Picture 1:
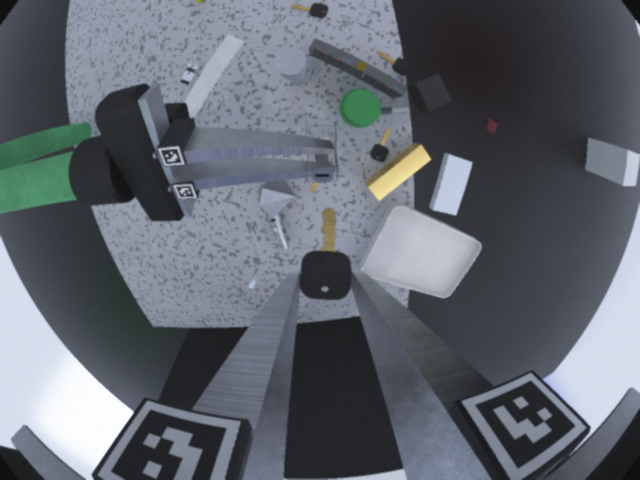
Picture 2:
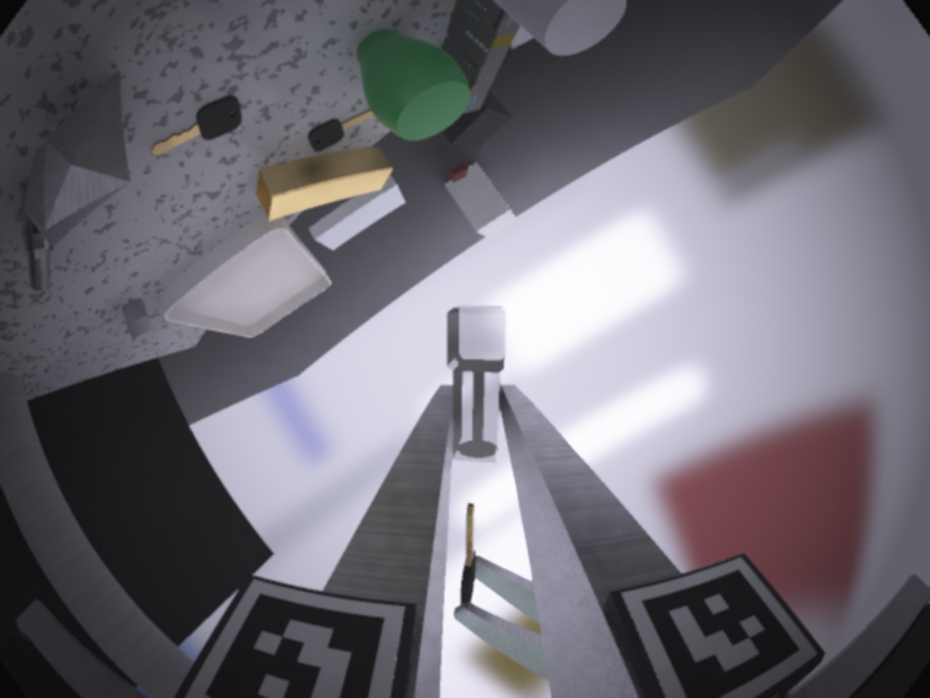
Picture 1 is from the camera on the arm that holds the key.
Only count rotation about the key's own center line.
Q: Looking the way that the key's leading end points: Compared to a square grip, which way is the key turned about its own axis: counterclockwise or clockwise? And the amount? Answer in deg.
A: 0°
